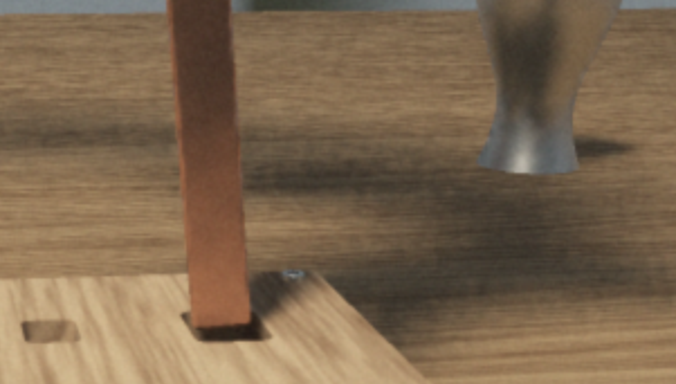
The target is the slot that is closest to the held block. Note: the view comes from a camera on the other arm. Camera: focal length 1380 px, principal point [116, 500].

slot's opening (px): [225, 325]
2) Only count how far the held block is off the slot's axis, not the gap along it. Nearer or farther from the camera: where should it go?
nearer
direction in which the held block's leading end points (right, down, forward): [0.10, 0.90, 0.42]
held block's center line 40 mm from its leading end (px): [202, 62]
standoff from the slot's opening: 0.7 mm
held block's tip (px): [219, 315]
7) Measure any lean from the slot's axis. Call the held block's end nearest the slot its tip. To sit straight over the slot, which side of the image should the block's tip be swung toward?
Left
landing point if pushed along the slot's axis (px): [219, 319]
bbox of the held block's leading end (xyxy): [193, 301, 247, 329]
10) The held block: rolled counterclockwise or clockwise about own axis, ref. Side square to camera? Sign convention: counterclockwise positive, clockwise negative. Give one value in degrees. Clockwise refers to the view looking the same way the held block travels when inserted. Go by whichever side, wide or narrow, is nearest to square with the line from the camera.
2
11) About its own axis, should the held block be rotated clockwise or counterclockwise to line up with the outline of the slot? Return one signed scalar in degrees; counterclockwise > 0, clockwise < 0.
9
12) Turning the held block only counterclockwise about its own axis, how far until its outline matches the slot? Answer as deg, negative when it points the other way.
9
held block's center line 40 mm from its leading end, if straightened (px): [229, 60]
